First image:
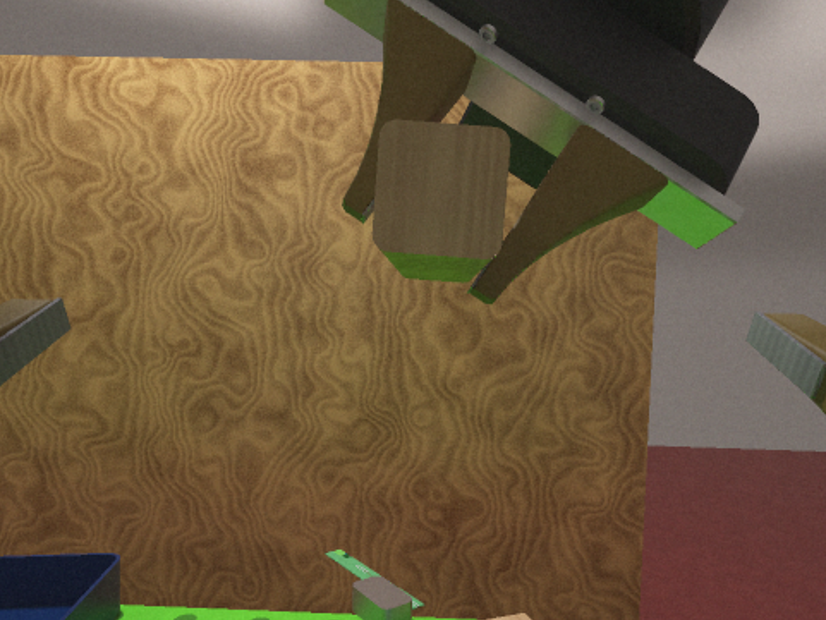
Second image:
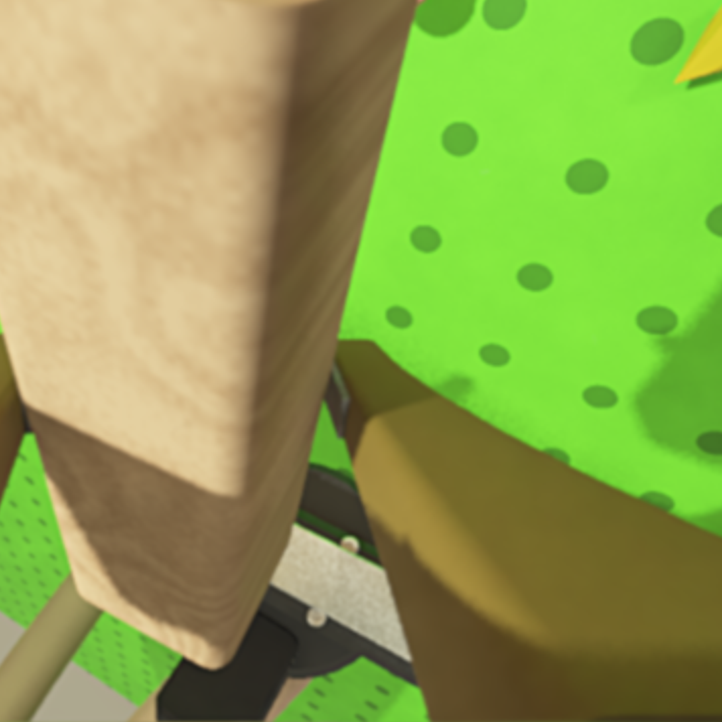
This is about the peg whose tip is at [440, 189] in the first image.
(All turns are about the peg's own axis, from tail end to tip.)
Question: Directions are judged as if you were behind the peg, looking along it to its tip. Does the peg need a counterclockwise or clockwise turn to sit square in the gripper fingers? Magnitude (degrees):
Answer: Counterclockwise, 29°
